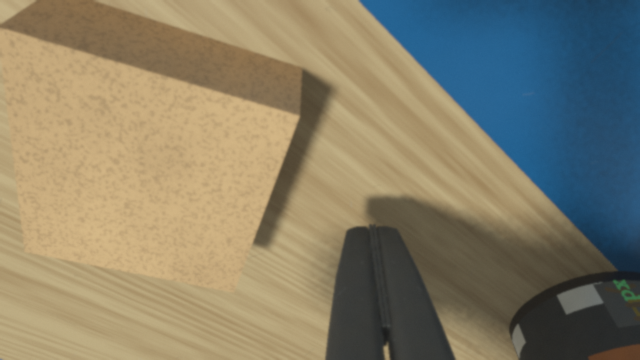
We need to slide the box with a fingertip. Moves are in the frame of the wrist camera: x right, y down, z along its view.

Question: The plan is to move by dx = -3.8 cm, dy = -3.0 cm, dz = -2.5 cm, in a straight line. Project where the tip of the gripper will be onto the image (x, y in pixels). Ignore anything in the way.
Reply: [244, 137]

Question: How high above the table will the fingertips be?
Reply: 2.1 cm

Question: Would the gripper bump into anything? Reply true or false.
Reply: true

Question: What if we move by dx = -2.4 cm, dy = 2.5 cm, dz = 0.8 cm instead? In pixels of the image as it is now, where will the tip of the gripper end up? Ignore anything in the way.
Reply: [299, 304]

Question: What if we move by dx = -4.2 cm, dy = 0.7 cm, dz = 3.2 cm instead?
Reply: [257, 241]

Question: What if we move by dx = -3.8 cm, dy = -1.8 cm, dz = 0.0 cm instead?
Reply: [257, 181]

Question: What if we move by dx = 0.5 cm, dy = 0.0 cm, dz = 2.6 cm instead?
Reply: [377, 226]

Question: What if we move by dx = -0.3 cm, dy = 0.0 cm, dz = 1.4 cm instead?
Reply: [357, 230]
